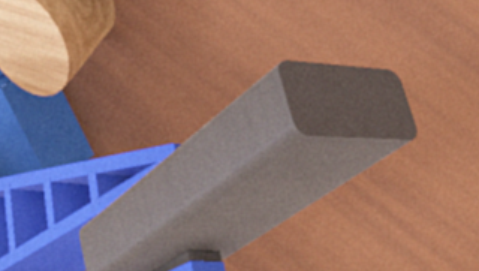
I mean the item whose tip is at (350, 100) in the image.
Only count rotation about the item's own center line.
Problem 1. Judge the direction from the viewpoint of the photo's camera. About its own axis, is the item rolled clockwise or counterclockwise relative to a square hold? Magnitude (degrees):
Counterclockwise, 4°
